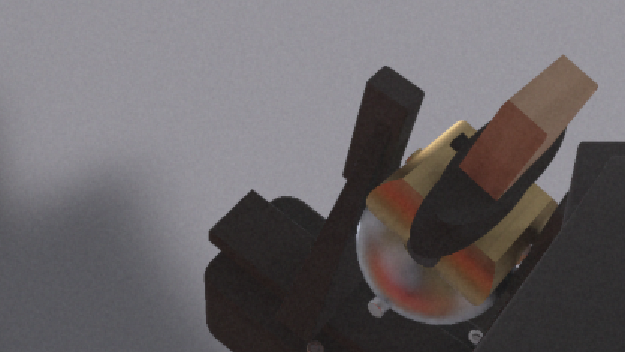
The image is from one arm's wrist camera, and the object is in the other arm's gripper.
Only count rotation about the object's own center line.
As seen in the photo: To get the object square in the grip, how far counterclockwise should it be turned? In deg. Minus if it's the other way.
+4.3

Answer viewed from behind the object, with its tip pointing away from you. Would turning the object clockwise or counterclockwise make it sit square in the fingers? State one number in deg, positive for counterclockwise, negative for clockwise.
-4.3

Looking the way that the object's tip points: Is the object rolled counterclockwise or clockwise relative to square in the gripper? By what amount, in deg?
counterclockwise, 4.3 degrees

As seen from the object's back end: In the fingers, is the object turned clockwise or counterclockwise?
counterclockwise
